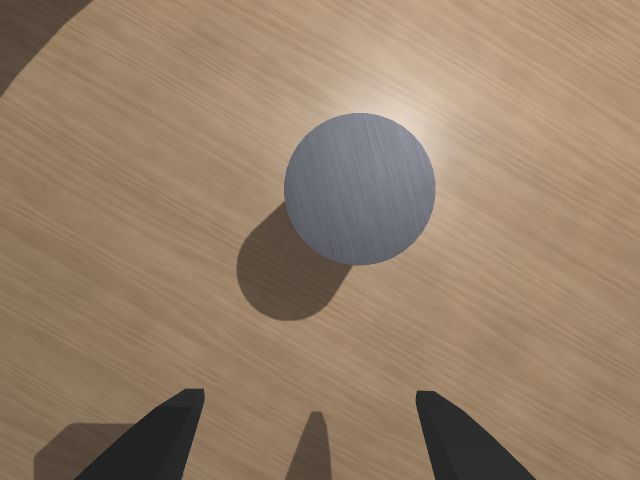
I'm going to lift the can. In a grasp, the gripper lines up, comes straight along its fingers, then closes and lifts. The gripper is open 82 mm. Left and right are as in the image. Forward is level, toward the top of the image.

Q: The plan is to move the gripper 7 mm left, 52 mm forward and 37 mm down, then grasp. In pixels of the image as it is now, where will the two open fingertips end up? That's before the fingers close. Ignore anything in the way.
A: (212, 251) and (380, 254)

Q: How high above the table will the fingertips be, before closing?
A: 103 mm

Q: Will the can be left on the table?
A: Yes.

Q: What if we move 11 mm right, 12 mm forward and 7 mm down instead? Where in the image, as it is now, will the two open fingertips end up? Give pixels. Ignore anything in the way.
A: (236, 355) and (437, 357)

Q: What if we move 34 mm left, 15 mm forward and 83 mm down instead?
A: (190, 307) and (322, 309)

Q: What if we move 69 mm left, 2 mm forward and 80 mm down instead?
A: (131, 330) and (265, 332)

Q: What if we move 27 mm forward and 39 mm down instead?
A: (228, 301) and (393, 304)
